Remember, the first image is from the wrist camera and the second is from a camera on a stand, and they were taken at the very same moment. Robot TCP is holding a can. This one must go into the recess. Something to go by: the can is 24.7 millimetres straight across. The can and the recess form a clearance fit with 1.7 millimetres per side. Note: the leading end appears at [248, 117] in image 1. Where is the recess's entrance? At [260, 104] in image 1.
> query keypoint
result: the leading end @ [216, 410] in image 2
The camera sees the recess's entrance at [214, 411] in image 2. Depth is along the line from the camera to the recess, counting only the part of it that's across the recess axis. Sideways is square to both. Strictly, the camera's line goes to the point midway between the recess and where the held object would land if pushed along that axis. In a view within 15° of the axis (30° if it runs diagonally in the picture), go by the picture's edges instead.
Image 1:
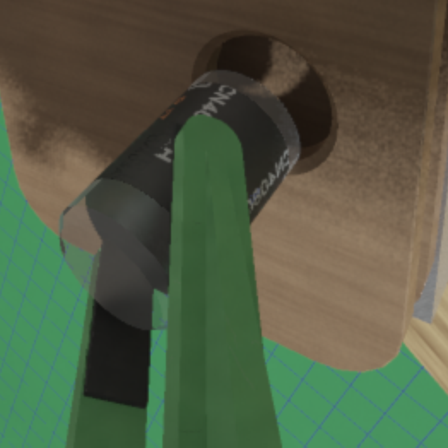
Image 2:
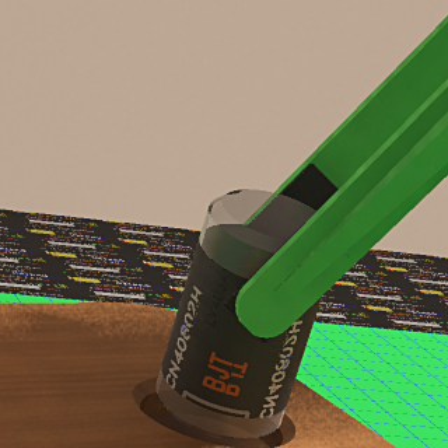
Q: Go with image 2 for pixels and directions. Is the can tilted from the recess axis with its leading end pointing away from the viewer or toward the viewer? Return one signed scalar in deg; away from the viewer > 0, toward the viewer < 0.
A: 7

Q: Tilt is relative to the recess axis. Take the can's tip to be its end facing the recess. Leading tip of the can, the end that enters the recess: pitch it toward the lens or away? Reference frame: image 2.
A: Toward the lens

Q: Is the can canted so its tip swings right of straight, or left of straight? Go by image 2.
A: Left

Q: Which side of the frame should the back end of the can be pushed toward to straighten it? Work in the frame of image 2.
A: Left

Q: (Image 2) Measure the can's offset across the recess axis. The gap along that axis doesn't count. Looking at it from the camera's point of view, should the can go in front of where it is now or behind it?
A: behind

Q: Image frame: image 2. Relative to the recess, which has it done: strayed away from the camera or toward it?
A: toward
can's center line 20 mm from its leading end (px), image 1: [189, 185]
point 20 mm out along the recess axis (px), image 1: [207, 162]
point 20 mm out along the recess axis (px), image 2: [239, 314]
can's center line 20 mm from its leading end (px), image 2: [244, 318]
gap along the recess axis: 1.5 mm
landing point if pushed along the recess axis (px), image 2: [214, 417]
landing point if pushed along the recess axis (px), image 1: [252, 113]
